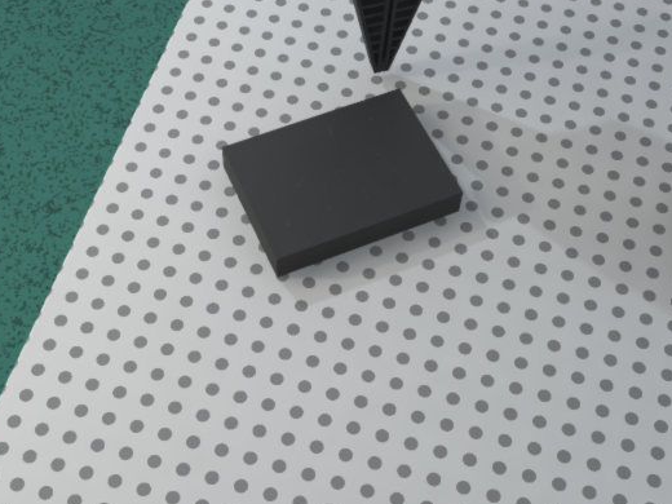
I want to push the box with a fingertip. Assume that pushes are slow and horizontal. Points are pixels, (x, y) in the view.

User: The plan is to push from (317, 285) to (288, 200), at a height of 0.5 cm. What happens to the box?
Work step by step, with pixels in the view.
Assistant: In the view, it goes mostly up.
The center of mass is at (340, 179). Projected to the push's height, it's at (340, 185).
The push's line passes left of the center of mass.
Pushing up, left of the center of mass, turns it clockwise.
Answer: It slides, and turns clockwise by about 30° (seen from above).
